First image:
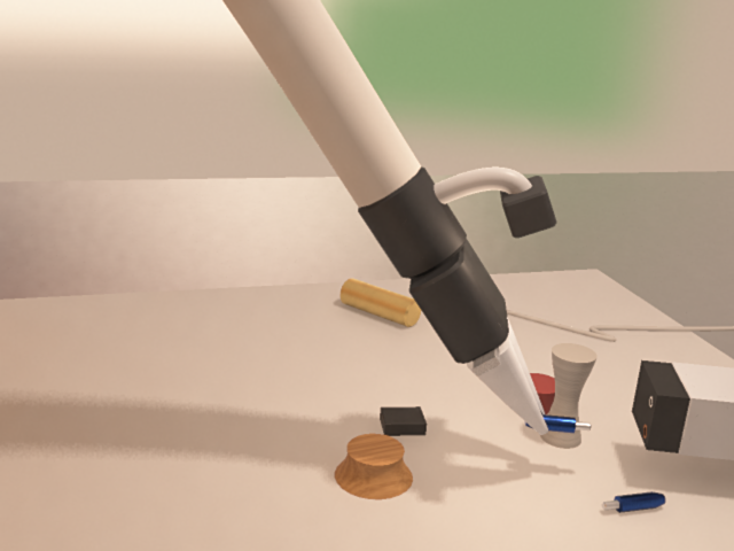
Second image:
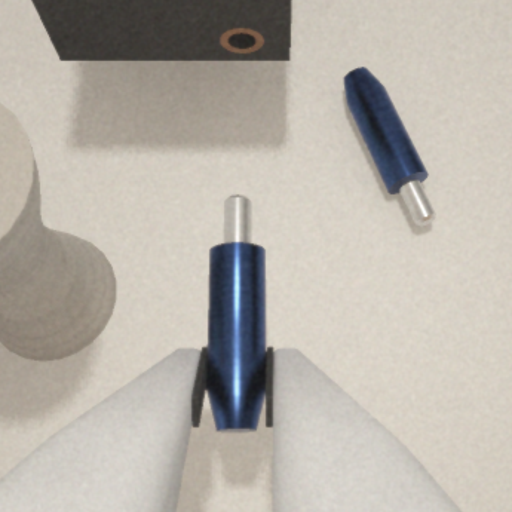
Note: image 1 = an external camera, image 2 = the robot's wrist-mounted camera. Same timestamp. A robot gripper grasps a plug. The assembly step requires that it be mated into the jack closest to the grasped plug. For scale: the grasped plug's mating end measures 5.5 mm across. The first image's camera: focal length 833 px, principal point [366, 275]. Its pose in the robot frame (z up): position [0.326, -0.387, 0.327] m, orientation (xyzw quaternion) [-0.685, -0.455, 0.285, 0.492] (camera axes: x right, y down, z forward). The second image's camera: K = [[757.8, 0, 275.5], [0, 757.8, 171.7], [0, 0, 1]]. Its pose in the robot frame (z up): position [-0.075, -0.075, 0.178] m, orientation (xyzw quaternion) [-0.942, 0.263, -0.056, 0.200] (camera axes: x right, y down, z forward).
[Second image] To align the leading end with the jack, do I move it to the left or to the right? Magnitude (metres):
right, 0.0002 m

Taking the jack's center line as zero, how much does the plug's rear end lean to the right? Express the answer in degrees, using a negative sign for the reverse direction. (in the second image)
+0.9
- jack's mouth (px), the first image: [645, 431]
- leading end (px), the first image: [590, 426]
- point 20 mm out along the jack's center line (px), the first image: [615, 428]
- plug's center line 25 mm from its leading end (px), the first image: [553, 423]
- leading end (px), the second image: [237, 198]
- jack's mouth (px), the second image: [242, 40]
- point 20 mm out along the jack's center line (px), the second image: [240, 122]
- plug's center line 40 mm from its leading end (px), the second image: [236, 406]
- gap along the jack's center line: 0.0365 m
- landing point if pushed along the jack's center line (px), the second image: [241, 43]
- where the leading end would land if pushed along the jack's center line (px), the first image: [644, 432]

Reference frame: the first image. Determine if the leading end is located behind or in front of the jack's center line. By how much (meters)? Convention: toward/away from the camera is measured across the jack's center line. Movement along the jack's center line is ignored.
behind, 0.0007 m

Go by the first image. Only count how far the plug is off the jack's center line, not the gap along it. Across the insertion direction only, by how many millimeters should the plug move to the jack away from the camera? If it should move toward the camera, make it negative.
-0.7 mm
